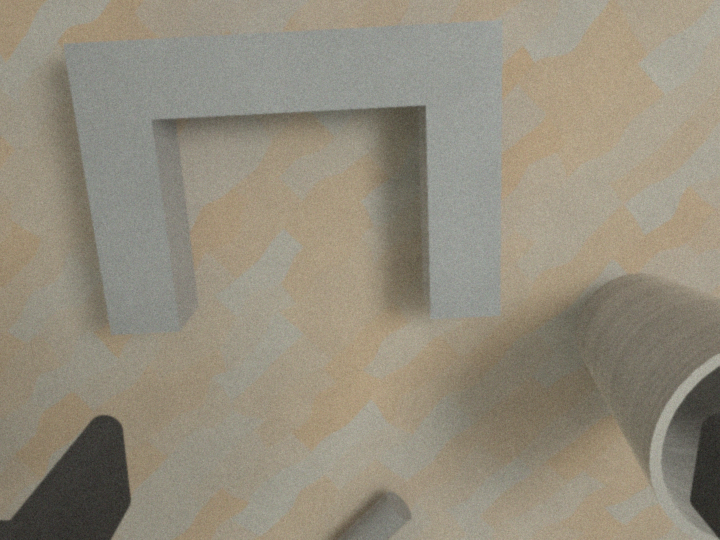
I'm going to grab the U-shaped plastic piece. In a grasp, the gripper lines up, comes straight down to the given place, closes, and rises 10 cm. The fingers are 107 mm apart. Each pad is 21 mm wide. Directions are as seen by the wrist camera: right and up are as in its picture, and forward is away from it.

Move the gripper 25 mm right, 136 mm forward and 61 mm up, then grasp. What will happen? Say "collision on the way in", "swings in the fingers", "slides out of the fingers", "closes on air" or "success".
success

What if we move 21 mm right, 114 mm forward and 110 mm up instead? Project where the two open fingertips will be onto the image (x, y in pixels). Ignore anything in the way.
(298, 71) and (588, 70)

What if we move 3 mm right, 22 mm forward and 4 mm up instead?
(178, 415) and (655, 413)
